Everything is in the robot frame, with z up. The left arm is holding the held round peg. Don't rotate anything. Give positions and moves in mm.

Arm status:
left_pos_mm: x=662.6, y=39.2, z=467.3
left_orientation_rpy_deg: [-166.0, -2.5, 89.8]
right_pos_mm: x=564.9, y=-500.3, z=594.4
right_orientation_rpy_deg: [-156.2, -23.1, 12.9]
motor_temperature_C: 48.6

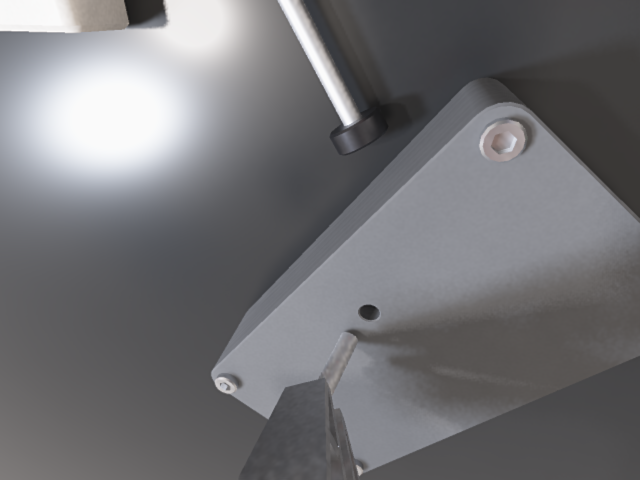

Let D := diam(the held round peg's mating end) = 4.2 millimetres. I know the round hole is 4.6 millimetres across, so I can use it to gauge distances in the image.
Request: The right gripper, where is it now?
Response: x=564.9, y=-500.3, z=594.4
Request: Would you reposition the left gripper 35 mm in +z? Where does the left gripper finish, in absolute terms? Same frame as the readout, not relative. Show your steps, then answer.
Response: Now at x=662.6, y=39.2, z=467.3
Move by x=0.0, y=0.0, z=35.0
x: 662.6 + 0.0 = 662.6
y: 39.2 + 0.0 = 39.2
z: 467.3 + 35.0 = 502.3
=> x=662.6, y=39.2, z=502.3
